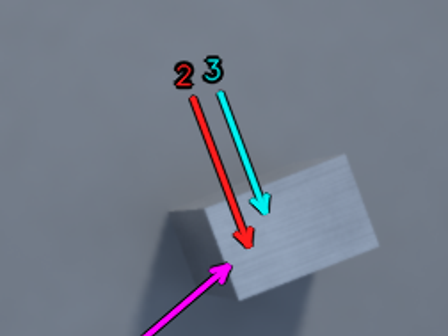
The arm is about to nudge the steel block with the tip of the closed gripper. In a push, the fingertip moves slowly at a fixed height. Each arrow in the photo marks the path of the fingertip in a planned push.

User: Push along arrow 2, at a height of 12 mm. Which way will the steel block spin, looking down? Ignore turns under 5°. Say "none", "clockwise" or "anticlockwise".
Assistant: anticlockwise
